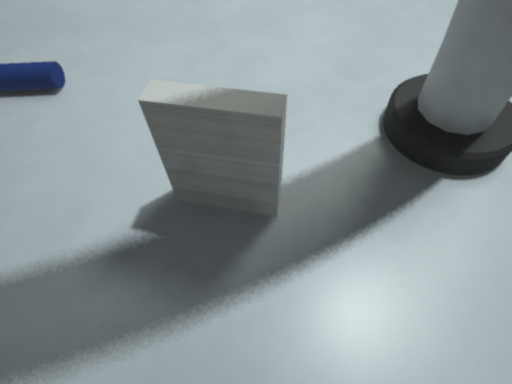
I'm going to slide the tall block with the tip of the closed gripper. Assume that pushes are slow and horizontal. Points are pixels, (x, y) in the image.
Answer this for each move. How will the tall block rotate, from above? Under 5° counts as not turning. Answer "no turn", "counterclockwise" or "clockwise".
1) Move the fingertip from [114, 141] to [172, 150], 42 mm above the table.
no turn
